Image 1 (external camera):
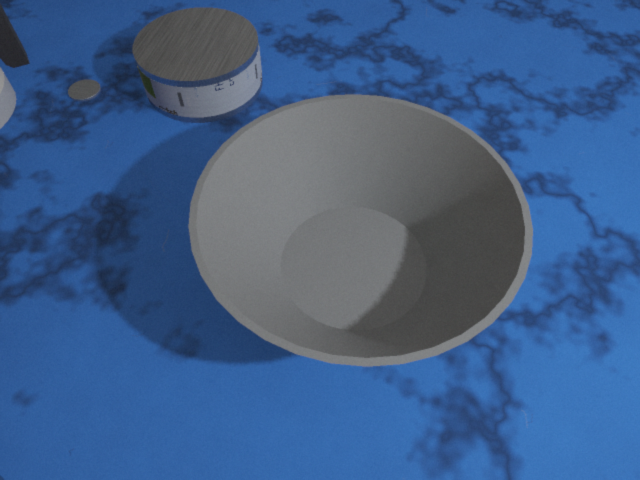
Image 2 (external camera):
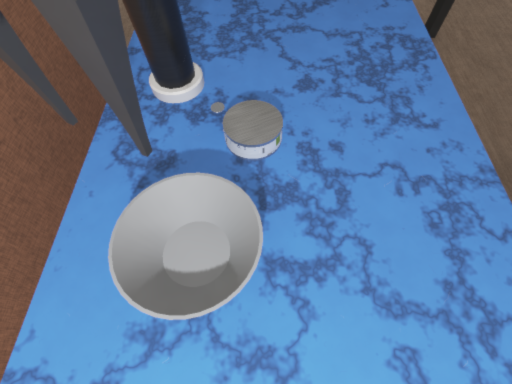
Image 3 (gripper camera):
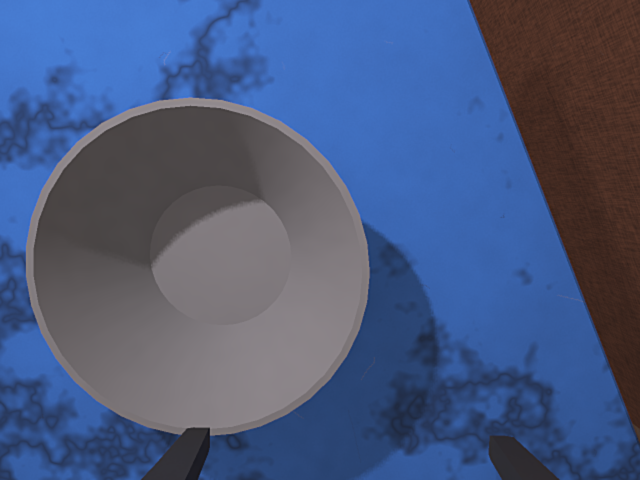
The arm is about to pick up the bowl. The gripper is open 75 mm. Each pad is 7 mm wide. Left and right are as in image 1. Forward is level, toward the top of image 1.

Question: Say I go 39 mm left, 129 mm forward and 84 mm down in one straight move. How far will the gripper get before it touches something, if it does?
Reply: All the way
